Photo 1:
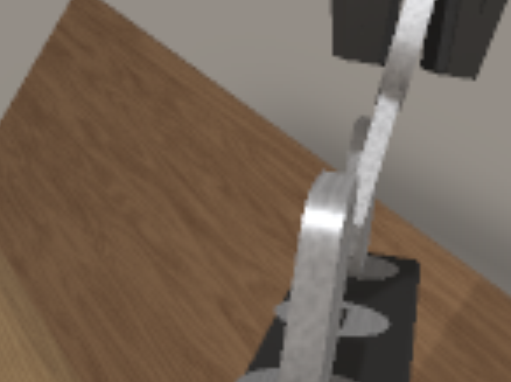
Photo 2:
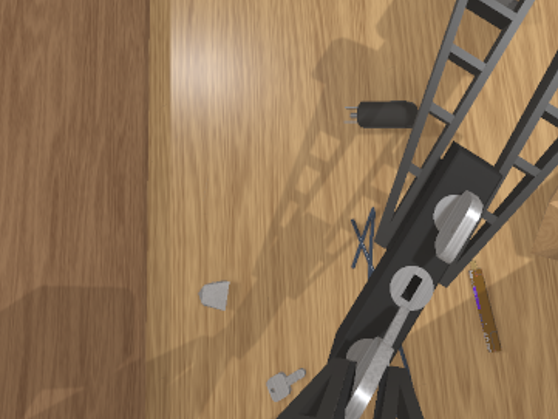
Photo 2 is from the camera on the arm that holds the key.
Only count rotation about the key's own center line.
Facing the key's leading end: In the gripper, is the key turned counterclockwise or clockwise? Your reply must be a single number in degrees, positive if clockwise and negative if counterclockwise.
-20

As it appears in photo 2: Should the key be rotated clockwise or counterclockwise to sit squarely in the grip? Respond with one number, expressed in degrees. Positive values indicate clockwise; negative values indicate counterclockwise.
-20
